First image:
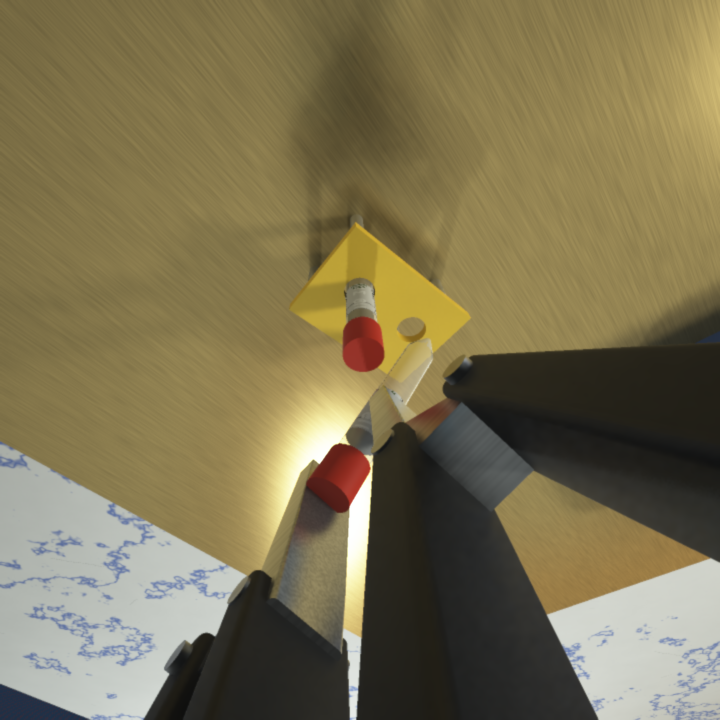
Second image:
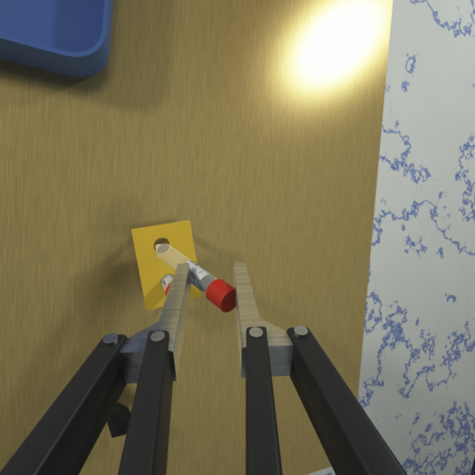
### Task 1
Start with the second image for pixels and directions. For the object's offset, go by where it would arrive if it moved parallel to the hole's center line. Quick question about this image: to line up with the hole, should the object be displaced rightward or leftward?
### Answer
It should be displaced rightward.
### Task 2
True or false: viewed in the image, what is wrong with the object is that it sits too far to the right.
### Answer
False
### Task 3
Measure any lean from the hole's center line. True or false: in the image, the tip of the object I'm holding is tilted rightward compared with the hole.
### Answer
False
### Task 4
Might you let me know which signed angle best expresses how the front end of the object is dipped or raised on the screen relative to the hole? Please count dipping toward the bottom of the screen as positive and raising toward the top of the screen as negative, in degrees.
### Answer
-17°
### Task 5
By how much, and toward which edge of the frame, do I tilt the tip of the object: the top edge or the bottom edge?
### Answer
17° toward the bottom edge
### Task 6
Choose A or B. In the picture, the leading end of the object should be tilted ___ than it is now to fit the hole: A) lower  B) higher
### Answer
A
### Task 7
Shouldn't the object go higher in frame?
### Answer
No
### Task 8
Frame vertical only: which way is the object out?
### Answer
Toward the top
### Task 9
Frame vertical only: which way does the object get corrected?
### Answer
Toward the bottom
